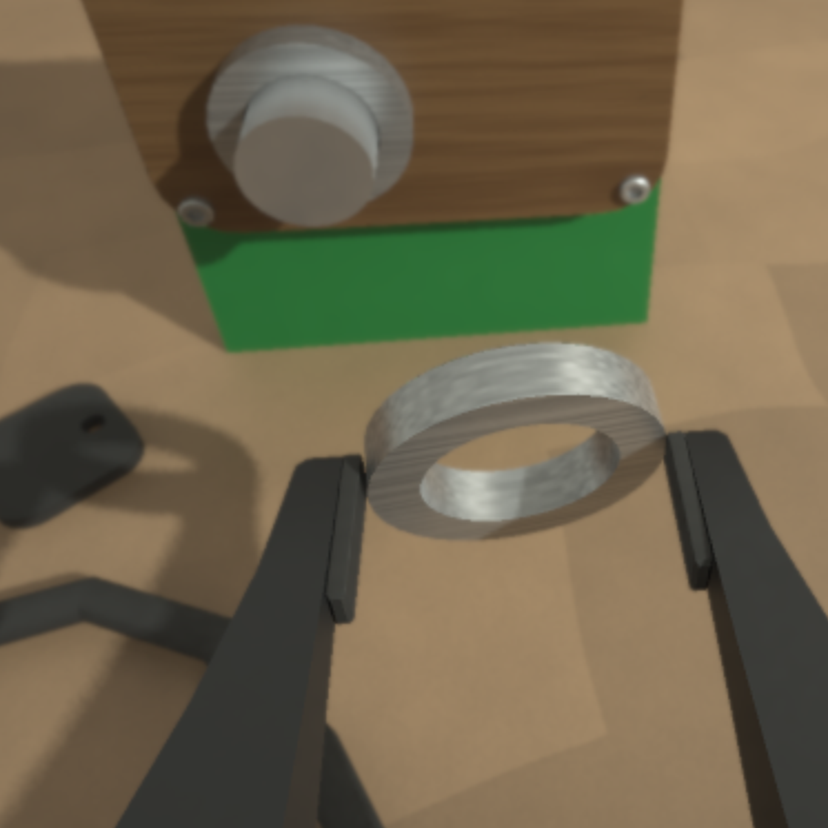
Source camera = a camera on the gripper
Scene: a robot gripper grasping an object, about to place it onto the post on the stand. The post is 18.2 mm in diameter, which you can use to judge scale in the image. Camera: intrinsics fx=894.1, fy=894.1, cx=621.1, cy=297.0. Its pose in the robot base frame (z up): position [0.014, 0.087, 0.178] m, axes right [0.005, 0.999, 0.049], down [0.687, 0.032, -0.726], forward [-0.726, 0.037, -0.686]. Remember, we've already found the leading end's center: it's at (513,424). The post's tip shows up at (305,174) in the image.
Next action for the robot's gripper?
Swing the object's tail end 7° left and 8° to the near side, pivoting on its leading end. Move the object 0.0243 m left and 0.0081 m to the far side. Then guide it straight on.

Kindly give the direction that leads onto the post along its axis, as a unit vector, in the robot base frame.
[-0.99, -0.14, 0.00]

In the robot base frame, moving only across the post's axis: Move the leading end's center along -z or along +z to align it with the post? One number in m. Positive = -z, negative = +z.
0.0041

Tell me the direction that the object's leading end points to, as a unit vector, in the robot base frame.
[-0.96, -0.23, 0.16]

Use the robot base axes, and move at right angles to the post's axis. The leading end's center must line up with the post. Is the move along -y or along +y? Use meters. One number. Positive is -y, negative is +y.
0.0250

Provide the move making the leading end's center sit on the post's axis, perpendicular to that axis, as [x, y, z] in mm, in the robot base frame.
[3.6, -25.0, -4.1]
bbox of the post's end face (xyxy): [234, 116, 374, 226]
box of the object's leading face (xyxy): [363, 341, 653, 492]
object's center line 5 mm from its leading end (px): (521,470)
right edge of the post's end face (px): (374,179)
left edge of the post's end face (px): (233,168)
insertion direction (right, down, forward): [-0.15, -0.68, 0.71]
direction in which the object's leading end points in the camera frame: [-0.23, -0.78, 0.58]
